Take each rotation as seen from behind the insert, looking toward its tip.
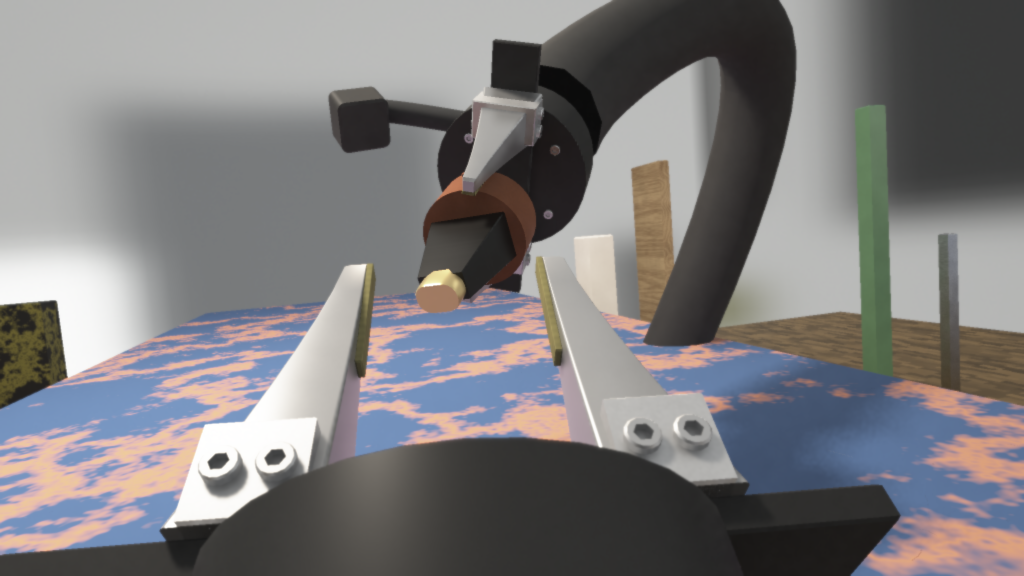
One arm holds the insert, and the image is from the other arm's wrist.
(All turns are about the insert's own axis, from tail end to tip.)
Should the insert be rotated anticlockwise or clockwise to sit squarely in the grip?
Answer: Anticlockwise
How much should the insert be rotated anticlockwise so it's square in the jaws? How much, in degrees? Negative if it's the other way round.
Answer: 19
